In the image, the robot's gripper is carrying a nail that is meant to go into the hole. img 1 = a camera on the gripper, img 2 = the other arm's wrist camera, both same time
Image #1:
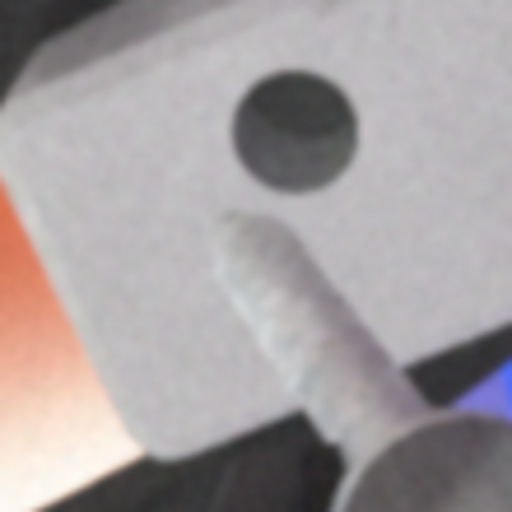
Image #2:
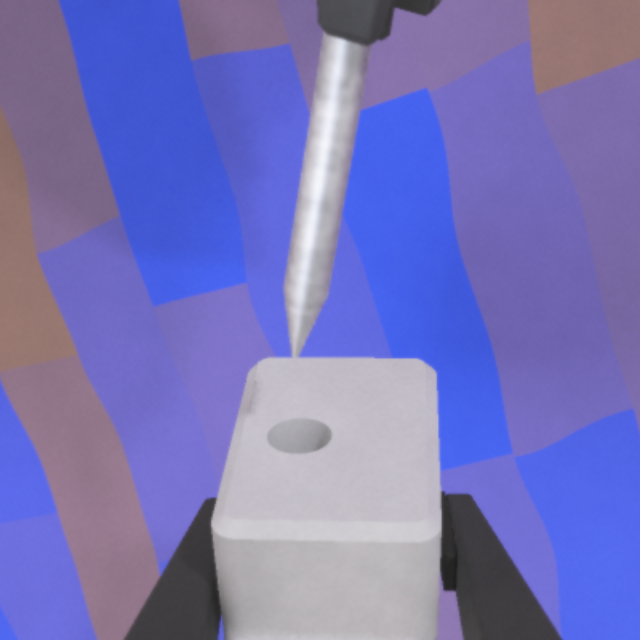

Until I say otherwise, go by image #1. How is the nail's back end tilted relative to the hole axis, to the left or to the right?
Right

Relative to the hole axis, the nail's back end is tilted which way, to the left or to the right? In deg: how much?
Right, 16.8 degrees

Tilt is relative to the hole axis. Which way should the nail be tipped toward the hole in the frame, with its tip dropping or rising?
dropping

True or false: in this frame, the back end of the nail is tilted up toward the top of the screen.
False

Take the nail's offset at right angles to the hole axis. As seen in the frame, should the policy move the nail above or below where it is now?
Above

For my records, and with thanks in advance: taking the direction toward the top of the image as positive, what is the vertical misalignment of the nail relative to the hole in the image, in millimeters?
-1.7 mm

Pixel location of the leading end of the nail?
(226, 215)

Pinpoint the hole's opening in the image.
(295, 132)

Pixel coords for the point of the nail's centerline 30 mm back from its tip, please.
(382, 431)

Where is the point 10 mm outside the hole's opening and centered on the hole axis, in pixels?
(286, 175)

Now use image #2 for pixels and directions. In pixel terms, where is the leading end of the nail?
(294, 356)

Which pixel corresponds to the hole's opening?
(299, 435)

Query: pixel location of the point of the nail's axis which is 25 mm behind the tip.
(338, 94)

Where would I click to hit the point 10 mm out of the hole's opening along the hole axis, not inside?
(295, 354)

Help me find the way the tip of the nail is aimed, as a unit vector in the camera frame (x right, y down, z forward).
[-0.16, 0.91, 0.37]

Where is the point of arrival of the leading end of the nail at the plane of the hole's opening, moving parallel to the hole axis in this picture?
(299, 453)

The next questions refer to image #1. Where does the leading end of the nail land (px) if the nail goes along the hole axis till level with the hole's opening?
(240, 162)
